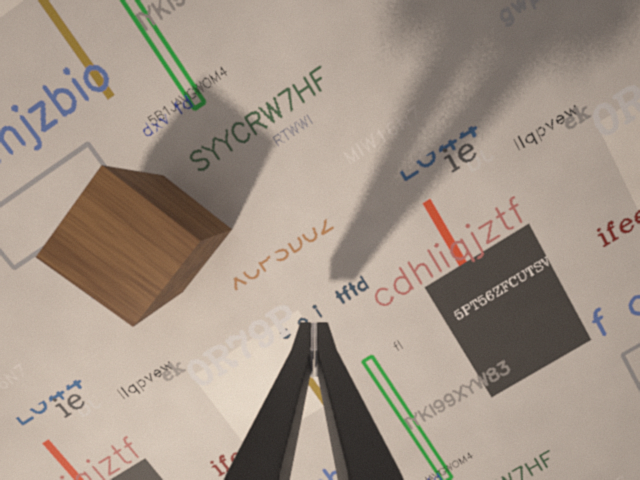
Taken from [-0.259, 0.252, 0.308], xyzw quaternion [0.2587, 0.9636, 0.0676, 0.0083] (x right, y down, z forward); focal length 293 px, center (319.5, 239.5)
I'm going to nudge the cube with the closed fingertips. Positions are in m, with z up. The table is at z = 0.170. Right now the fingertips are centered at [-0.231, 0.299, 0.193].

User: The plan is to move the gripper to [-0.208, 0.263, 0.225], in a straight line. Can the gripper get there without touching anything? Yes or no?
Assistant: Yes

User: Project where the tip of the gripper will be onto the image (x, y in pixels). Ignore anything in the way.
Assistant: [184, 320]

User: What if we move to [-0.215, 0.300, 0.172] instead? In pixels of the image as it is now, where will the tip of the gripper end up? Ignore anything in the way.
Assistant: [287, 331]

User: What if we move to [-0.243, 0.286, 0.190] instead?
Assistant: [322, 291]

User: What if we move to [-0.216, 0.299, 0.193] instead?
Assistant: [281, 351]

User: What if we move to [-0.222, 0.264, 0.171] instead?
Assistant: [259, 261]

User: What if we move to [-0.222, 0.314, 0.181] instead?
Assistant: [312, 357]
